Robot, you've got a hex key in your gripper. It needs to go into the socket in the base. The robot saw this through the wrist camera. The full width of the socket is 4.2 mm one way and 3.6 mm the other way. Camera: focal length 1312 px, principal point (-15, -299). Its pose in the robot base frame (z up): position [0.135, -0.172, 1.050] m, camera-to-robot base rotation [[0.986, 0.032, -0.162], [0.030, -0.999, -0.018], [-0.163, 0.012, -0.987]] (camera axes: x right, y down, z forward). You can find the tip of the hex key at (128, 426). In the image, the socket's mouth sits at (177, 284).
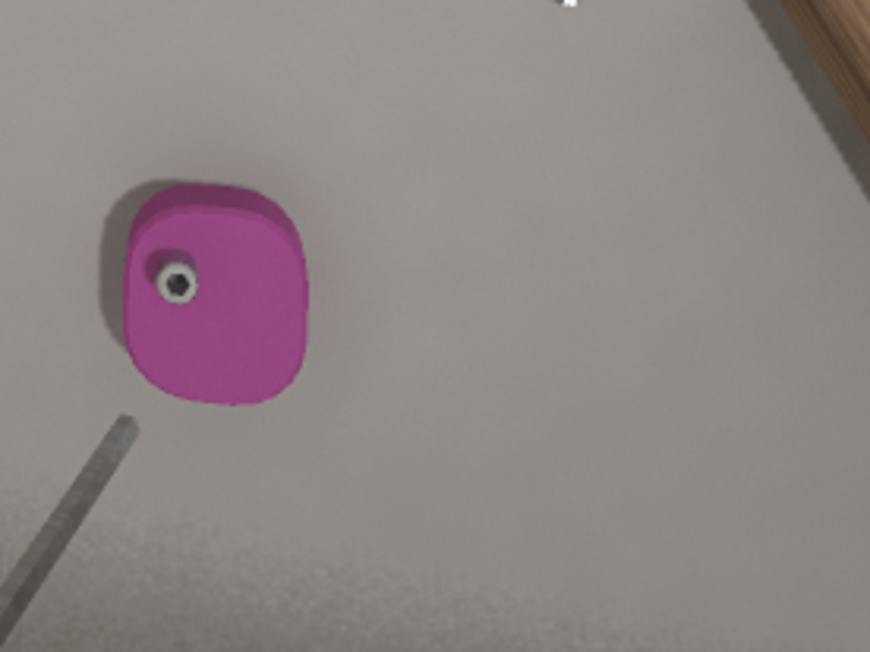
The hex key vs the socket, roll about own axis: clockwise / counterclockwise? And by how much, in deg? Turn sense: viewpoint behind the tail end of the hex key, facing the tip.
Unclear from this view: somewhere between 17.0° clockwise and 15.0° counterclockwise. I'd look again from closer, or from another side.
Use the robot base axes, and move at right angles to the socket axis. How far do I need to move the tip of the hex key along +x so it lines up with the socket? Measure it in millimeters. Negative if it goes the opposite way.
5.9
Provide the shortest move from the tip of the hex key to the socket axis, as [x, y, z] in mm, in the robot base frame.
[5.9, 0.3, 0.0]
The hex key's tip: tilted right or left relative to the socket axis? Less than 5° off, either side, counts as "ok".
right
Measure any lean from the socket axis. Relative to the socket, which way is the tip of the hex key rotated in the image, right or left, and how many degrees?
Right, 16.5 degrees
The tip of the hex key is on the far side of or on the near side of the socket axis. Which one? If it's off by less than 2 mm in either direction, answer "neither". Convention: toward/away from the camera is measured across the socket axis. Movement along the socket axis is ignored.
neither
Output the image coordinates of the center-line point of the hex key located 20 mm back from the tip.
(72, 509)
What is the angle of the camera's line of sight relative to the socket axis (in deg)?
24.5°
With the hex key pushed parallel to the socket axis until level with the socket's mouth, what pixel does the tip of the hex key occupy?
(142, 282)
